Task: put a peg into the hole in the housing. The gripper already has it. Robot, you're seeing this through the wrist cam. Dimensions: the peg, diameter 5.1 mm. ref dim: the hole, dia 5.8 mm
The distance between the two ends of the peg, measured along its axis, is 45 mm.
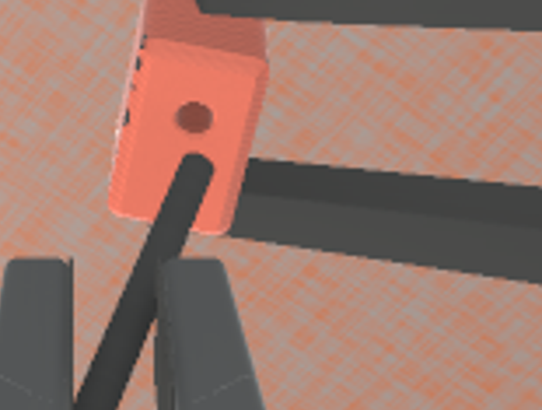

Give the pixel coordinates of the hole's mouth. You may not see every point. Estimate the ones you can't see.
[195, 119]
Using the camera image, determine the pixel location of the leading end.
[199, 162]
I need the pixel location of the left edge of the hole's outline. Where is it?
[176, 118]
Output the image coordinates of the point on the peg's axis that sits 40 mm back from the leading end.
[98, 399]
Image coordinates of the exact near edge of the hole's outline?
[195, 103]
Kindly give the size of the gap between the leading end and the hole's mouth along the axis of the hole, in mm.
8.9 mm
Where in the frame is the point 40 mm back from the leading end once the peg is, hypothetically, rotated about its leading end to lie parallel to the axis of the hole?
[196, 374]
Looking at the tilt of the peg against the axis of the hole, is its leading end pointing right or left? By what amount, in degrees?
right, 17°
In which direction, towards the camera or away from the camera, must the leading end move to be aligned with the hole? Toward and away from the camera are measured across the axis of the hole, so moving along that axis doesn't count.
towards
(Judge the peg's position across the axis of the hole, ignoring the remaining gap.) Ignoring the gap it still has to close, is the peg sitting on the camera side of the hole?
No
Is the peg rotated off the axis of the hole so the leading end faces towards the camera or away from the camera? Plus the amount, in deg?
towards, 11°
